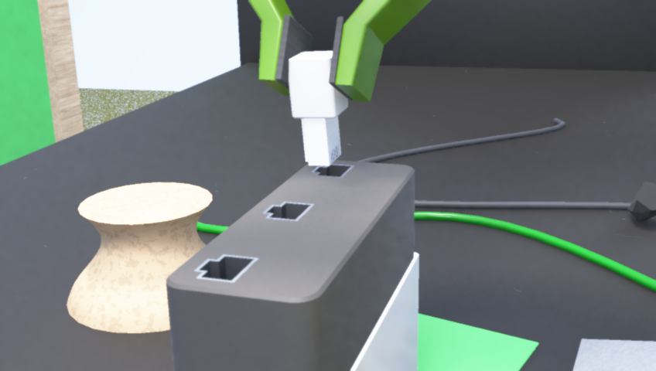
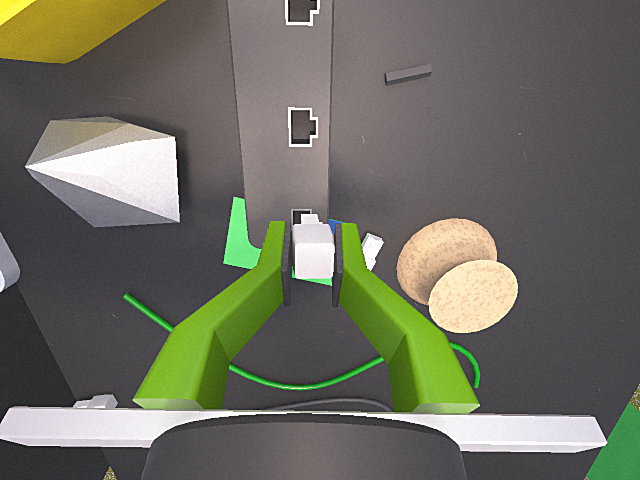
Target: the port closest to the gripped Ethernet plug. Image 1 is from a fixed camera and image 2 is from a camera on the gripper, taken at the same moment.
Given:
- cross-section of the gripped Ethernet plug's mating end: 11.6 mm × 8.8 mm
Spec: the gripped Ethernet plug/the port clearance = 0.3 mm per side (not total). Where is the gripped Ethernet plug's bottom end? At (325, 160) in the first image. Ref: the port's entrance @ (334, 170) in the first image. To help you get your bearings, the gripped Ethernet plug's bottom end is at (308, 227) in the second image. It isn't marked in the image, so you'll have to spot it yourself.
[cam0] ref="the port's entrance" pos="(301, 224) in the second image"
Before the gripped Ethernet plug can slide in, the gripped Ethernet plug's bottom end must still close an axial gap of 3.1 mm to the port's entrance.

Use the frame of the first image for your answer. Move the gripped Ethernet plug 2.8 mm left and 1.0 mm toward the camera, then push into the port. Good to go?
Not yet. That move goes the wrong way. Swing the gripped Ethernet plug's back end 3.9 degrees right and 2.0 degrees away from the camera, pivoting on its tip. Shift the gripped Ethernet plug 2.8 mm right and 1.0 mm toward the camera. Then guide it straight in.
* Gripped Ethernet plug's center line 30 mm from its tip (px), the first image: (316, 63)
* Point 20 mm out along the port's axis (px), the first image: (333, 106)
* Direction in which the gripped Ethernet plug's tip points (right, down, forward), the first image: [0.09, 0.94, 0.33]
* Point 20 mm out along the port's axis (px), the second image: (300, 244)
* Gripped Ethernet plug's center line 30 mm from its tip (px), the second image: (313, 258)
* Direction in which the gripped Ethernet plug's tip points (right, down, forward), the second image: [-0.09, -0.38, 0.92]
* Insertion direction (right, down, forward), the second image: [-0.04, -0.43, 0.90]
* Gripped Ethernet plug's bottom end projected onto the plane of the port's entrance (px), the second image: (308, 224)
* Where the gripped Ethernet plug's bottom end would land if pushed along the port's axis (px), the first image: (325, 170)
